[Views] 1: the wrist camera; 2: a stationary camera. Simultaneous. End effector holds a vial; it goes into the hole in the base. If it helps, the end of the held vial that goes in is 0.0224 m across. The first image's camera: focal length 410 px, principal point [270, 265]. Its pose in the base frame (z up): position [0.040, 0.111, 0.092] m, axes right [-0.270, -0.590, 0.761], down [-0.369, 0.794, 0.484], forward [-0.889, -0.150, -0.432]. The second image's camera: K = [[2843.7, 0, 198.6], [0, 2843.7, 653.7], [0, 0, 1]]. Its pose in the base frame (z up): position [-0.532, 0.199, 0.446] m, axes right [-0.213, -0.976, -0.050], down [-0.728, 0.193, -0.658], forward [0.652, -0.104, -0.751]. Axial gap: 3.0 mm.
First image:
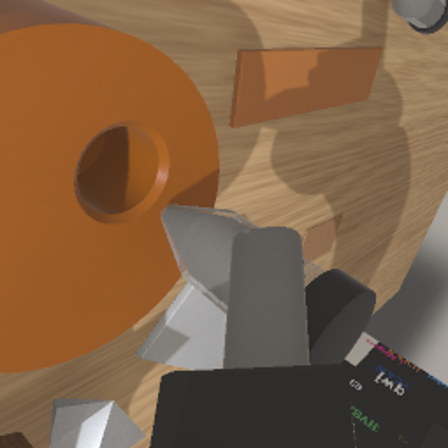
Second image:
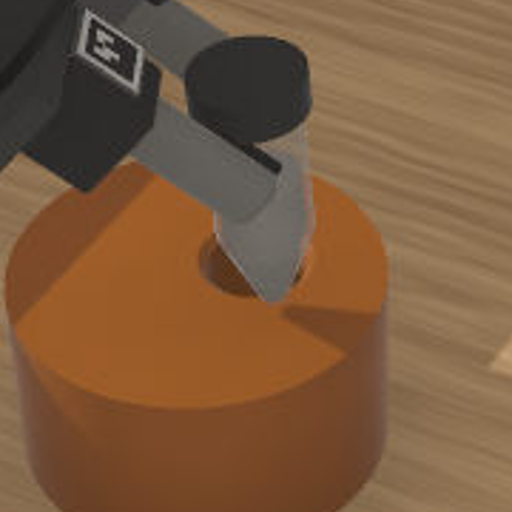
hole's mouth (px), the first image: [126, 175]
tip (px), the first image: [168, 213]
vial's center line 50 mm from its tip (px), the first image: [297, 311]
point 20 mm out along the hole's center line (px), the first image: [178, 208]
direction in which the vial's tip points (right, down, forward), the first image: [-0.71, -0.51, 0.48]
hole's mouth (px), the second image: [256, 258]
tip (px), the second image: [274, 297]
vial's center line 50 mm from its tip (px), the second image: [251, 118]
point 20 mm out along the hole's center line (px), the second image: [253, 191]
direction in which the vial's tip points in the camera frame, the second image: [0.12, 0.68, 0.73]
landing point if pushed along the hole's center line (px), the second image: [274, 307]
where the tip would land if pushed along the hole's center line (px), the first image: [161, 208]
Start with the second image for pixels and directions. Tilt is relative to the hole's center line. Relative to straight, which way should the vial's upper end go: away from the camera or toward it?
Its upper end should go toward the camera.
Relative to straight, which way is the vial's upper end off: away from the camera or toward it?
Its upper end is off away from the camera.
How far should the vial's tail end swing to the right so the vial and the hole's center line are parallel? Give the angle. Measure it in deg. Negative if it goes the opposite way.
4
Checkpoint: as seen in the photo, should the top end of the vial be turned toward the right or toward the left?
right
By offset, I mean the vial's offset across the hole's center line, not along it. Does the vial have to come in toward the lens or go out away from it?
out
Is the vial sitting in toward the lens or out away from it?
in
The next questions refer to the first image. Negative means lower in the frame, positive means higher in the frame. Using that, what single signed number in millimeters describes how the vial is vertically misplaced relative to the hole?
-2.4 mm
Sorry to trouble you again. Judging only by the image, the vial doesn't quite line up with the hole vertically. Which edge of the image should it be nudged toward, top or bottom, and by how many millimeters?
Top, 2.4 mm
